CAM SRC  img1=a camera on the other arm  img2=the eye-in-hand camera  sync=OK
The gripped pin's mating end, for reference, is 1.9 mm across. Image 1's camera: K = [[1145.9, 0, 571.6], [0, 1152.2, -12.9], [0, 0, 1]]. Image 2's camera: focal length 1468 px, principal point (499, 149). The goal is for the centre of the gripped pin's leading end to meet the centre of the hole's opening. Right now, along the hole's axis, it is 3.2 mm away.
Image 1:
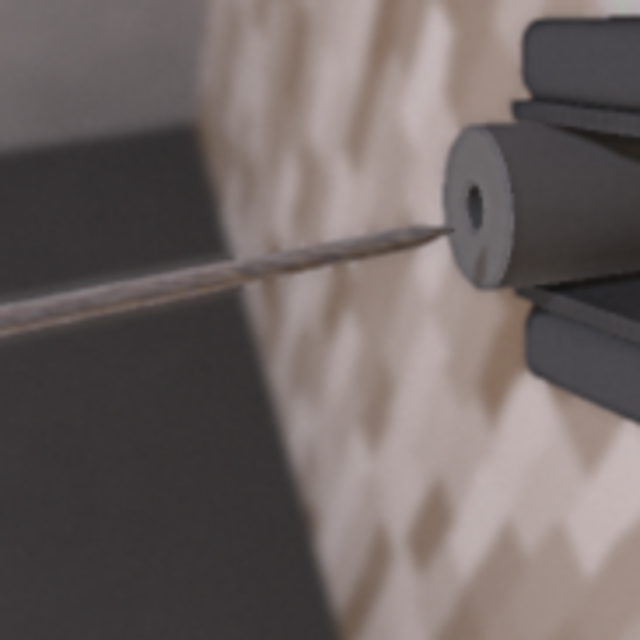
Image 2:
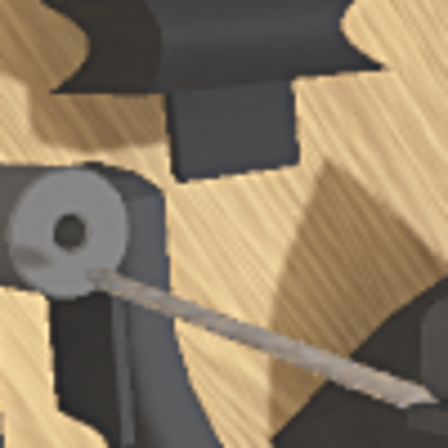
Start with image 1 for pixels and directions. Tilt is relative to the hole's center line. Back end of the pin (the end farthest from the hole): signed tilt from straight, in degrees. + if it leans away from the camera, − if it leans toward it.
-3.8°
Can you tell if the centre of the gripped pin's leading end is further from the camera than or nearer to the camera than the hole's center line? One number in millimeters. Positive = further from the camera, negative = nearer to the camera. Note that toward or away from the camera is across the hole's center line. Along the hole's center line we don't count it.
-3.5
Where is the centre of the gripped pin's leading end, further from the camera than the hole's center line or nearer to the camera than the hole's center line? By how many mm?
nearer, 3.5 mm
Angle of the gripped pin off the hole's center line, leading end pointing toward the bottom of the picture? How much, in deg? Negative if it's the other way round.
-4.6
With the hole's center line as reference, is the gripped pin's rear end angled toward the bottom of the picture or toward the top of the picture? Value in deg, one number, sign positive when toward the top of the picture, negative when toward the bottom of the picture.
-4.6
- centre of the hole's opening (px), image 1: (471, 207)
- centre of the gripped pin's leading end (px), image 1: (454, 229)
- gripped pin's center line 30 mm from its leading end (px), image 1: (24, 315)
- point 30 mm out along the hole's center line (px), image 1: (67, 247)
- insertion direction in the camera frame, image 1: [0.87, 0.00, 0.49]
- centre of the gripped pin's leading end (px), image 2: (86, 272)
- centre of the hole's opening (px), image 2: (71, 232)
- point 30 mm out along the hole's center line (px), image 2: (242, 253)
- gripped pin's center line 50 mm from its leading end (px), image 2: (389, 389)
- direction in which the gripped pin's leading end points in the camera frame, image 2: [-0.66, -0.11, 0.74]
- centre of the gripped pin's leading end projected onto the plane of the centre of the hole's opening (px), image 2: (70, 270)
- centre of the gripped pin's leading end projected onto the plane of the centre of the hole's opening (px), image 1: (491, 224)
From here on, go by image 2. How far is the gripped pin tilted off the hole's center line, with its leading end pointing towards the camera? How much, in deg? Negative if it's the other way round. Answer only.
-1.9
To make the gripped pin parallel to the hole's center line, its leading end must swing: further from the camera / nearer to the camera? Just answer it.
nearer
